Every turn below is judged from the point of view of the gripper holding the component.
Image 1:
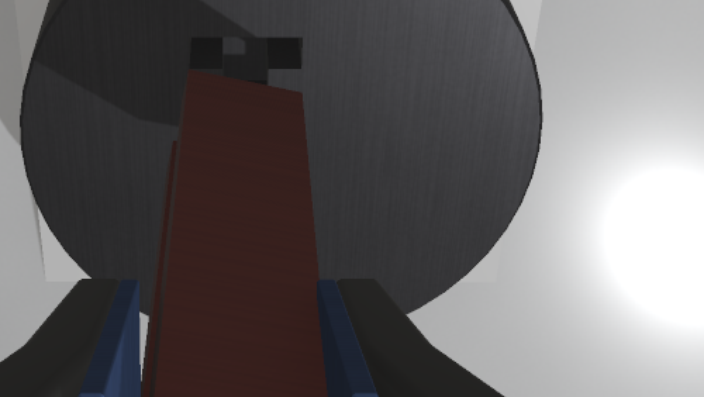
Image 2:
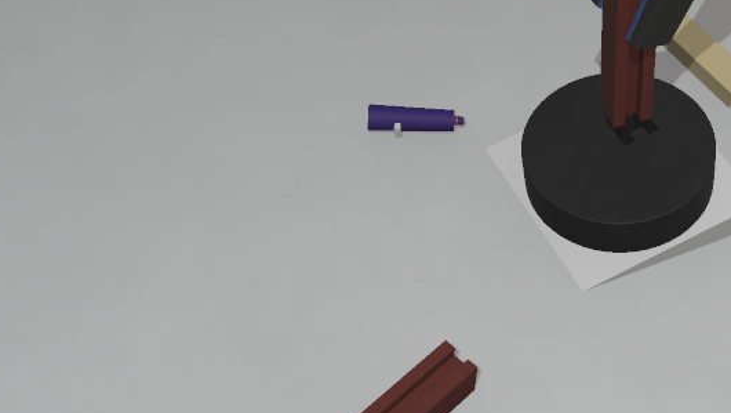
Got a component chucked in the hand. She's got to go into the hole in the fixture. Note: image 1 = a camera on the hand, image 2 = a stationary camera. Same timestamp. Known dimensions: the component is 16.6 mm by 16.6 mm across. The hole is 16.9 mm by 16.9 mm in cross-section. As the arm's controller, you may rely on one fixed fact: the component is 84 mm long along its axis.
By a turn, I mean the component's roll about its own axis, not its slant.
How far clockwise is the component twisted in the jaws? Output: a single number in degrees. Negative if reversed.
12
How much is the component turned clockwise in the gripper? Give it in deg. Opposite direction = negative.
12
